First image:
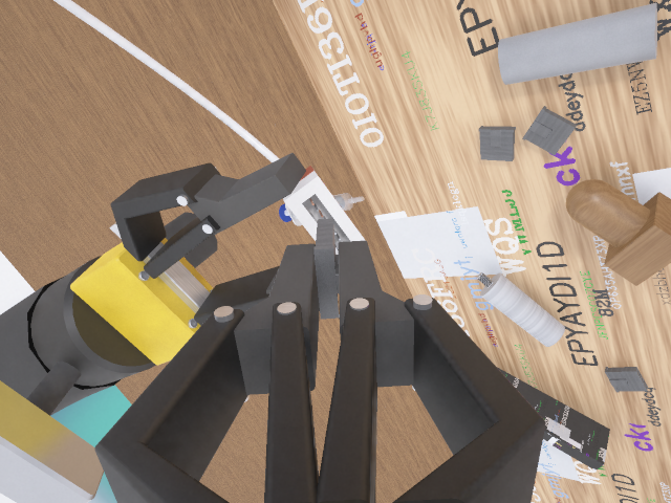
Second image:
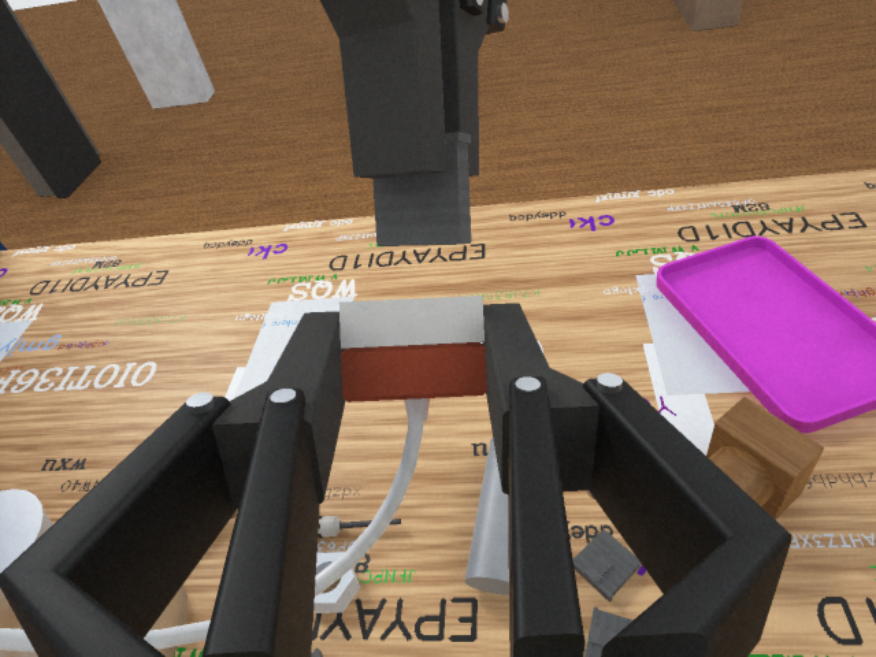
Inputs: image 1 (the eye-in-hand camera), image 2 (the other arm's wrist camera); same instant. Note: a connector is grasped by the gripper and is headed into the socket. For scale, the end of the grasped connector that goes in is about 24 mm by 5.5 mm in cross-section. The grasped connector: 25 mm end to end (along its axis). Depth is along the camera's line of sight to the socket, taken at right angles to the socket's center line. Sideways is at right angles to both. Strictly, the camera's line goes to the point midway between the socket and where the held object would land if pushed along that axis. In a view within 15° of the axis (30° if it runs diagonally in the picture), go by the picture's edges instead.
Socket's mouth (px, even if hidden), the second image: (412, 301)
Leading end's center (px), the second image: (423, 245)
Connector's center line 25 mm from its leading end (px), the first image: (326, 284)
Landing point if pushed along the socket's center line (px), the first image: (322, 237)
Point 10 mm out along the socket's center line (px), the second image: (410, 261)

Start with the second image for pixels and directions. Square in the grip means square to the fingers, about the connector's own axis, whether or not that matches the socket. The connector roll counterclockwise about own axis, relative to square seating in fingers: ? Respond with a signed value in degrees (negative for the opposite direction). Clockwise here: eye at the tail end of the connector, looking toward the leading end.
0
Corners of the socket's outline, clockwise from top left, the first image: (301, 203), (315, 193), (351, 242), (338, 251)

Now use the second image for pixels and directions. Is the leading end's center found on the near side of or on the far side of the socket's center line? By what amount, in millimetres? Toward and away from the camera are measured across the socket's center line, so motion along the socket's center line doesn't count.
Near side, 4.9 mm
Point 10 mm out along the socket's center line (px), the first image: (331, 231)
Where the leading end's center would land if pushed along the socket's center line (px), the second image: (425, 299)
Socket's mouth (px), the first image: (327, 223)
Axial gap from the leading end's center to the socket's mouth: 13.4 mm
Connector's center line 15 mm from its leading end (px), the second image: (419, 182)
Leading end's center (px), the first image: (327, 248)

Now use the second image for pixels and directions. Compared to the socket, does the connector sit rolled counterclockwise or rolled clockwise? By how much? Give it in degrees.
Clockwise, 31 degrees

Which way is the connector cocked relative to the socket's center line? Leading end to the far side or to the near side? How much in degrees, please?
Far side, 12 degrees

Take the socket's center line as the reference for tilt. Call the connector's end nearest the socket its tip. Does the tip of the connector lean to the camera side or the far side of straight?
It leans to the far side, by 12°.

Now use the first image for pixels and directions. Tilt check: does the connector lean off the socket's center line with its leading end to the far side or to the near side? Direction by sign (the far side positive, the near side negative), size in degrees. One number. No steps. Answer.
-2

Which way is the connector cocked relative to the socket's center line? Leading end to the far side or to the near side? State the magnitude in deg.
Near side, 2 degrees
